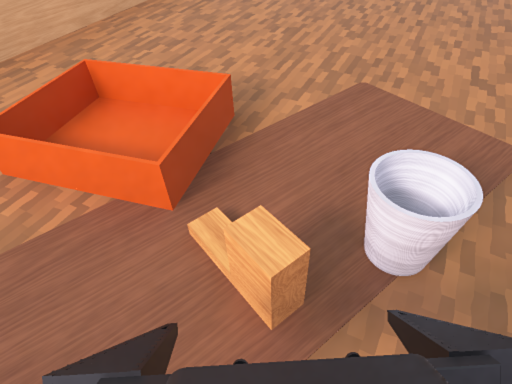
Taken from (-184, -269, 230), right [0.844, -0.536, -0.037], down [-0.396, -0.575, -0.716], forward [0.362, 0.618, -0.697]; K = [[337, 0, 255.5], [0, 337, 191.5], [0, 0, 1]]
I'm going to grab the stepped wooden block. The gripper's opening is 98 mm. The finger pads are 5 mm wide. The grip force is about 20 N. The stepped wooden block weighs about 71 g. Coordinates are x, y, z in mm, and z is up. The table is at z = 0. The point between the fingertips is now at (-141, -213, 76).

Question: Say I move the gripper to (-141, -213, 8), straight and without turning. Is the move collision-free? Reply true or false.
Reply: true

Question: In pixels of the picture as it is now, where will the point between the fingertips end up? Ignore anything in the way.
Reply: (280, 371)

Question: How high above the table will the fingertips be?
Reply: 8 mm

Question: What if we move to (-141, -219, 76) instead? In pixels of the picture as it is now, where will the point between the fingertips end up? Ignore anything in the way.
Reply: (291, 333)

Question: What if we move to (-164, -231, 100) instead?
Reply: (261, 366)

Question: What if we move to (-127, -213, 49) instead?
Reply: (301, 331)

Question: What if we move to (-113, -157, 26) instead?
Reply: (267, 268)
